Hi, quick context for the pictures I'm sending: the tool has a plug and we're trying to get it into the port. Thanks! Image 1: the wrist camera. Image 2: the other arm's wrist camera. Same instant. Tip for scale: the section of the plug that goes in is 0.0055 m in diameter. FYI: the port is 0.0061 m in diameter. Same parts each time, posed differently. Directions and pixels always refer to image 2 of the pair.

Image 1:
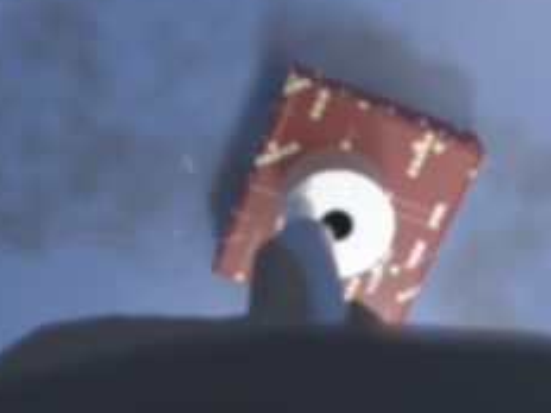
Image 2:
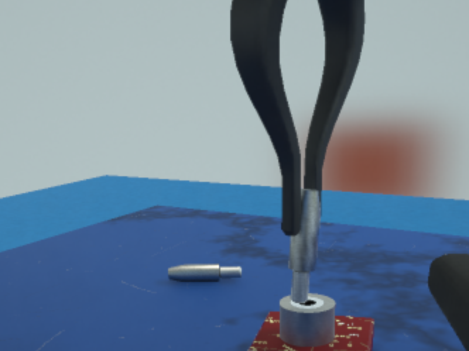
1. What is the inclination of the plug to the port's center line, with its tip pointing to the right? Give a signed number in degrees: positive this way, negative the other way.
-5
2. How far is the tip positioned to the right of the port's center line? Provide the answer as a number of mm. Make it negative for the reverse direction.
-2.7
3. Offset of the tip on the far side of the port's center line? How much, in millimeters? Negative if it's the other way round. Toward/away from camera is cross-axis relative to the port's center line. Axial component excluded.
-7.1
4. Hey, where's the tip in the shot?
(298,301)
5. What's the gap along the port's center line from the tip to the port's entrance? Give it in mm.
3.0 mm

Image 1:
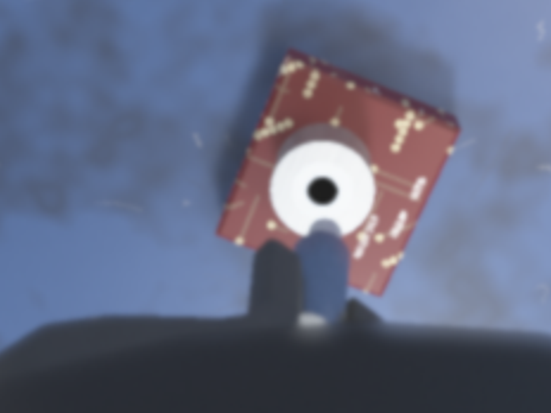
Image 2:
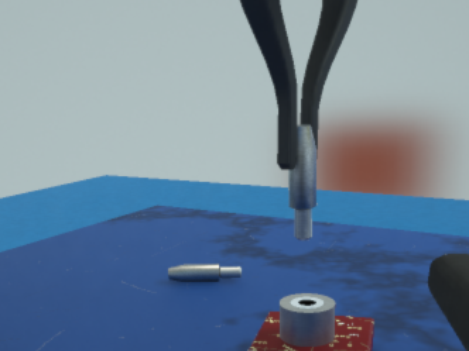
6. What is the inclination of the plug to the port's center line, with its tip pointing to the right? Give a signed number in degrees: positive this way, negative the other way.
+1
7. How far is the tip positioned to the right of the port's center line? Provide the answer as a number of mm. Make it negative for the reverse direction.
-1.3
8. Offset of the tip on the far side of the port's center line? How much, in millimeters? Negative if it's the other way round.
+0.6
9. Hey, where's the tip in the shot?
(303,238)
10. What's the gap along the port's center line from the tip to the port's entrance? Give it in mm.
22.0 mm
